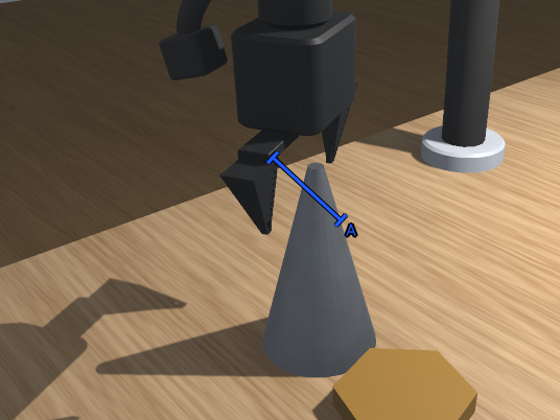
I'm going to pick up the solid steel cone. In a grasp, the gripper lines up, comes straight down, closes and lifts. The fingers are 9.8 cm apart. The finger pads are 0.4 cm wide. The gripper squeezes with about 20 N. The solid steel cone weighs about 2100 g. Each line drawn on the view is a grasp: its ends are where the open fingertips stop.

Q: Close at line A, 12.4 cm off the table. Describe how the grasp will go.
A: It slips out as the fingers close.
